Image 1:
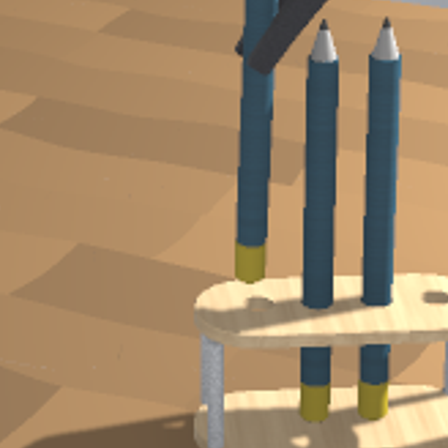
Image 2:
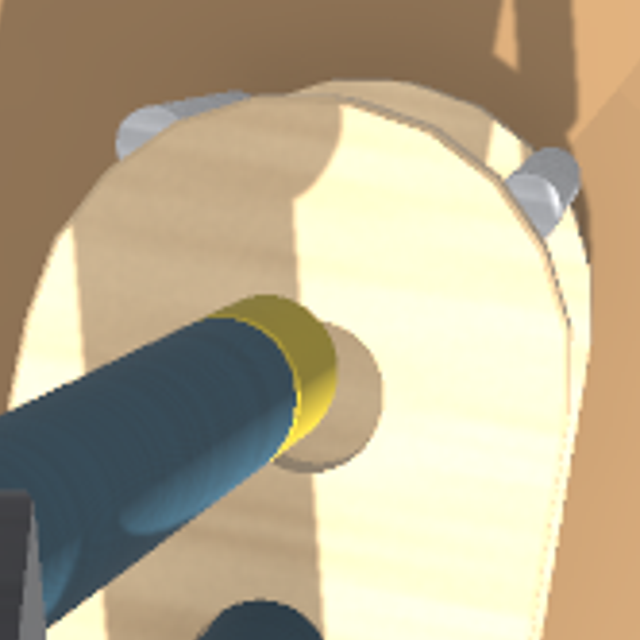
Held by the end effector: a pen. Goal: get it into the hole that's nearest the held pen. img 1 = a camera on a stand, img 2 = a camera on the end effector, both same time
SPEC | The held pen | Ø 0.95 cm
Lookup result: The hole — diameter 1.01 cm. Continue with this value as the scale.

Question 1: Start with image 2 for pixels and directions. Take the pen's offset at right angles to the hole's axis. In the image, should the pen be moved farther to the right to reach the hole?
Yes
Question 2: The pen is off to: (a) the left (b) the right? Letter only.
a
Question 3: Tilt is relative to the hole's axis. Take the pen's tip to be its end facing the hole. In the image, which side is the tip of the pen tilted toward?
Right
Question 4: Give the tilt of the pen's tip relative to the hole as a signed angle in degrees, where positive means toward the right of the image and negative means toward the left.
+4°
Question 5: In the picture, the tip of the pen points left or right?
right
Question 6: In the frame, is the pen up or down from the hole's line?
It's up from the line in the frame.
